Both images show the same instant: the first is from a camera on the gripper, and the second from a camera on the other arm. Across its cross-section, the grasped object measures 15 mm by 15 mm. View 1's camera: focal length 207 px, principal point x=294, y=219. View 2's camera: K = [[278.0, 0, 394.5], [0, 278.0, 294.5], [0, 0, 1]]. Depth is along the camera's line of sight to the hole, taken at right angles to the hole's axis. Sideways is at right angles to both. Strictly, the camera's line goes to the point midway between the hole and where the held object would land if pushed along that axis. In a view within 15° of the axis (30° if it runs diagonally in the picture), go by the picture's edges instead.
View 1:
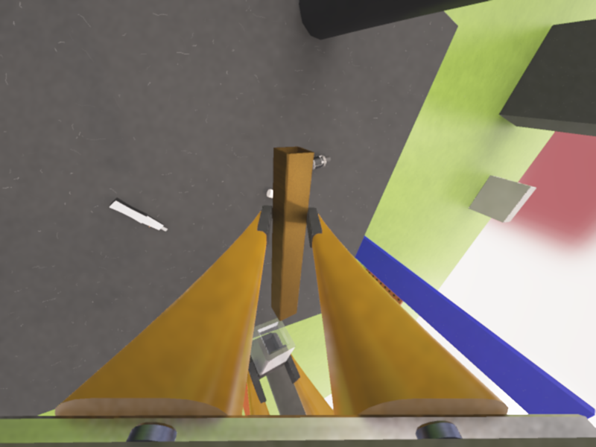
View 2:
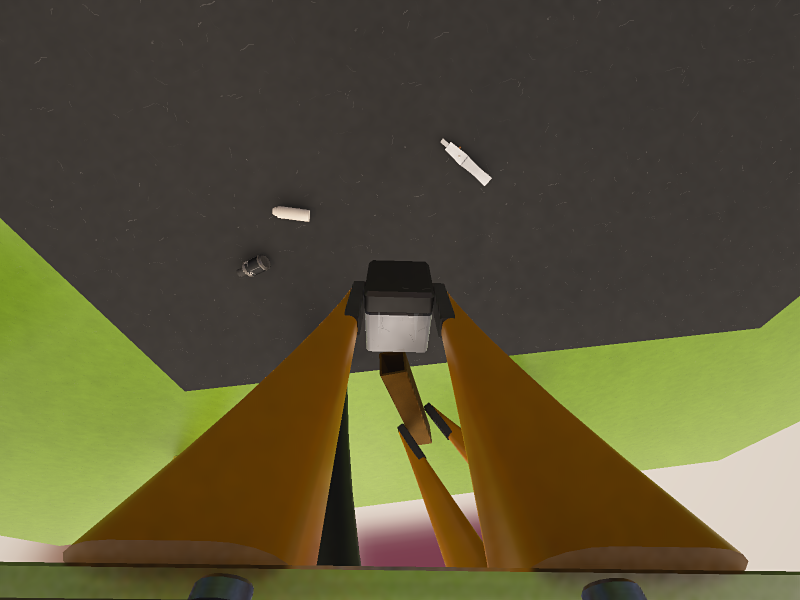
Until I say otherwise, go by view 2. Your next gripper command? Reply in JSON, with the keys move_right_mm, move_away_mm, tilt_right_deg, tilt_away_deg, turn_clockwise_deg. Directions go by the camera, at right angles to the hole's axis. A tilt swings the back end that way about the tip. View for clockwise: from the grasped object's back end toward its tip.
{"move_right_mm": 1.6, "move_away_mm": -4.8, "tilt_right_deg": -13, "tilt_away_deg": -9, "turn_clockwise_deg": -3}
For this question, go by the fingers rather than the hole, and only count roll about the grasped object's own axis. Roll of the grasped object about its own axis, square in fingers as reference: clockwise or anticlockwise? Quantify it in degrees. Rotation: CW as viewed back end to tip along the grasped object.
anticlockwise, 30°
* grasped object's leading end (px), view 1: x=283, y=309
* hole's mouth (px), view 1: x=274, y=337
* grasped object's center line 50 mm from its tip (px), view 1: x=286, y=257
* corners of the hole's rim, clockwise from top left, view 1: x=260, y=331, x=277, y=324, x=287, y=342, x=269, y=352
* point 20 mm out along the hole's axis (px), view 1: x=281, y=322
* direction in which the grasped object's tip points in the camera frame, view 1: [-0.06, 0.87, 0.49]
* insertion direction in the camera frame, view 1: [-0.34, 0.82, 0.45]
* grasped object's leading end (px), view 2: x=392, y=361
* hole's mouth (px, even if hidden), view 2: x=396, y=330
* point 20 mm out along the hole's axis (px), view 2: x=395, y=358
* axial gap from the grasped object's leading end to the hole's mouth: 28.3 mm
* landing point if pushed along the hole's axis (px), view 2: x=393, y=323
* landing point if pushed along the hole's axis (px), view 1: x=272, y=331
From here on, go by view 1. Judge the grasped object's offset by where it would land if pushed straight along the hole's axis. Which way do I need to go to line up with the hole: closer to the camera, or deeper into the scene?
Closer to the camera.
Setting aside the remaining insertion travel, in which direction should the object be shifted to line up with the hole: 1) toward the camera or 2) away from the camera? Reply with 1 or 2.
1
